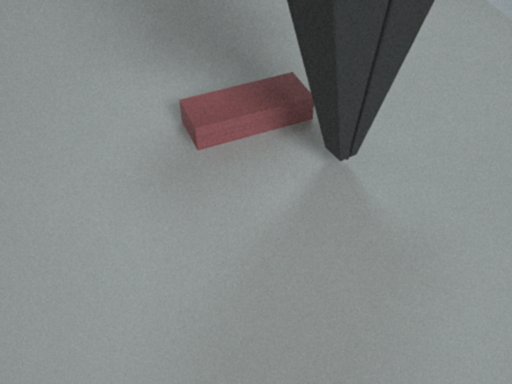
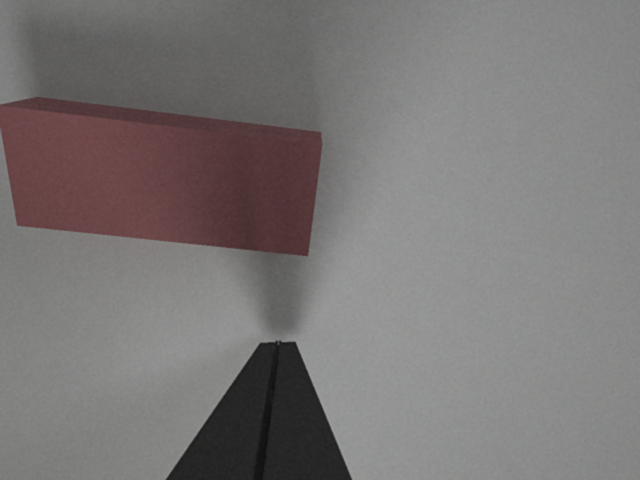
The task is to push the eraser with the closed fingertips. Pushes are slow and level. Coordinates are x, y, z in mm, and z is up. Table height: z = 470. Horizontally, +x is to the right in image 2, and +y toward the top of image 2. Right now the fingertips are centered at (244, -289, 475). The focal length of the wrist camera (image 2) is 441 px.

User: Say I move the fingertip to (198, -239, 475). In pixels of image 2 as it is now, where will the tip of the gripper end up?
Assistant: (41, 158)

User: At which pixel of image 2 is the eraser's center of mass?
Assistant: (174, 177)

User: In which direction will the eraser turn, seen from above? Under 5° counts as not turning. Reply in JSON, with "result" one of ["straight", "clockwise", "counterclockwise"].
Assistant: {"result": "clockwise"}

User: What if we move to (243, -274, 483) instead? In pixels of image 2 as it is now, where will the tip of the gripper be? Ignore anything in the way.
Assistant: (271, 324)
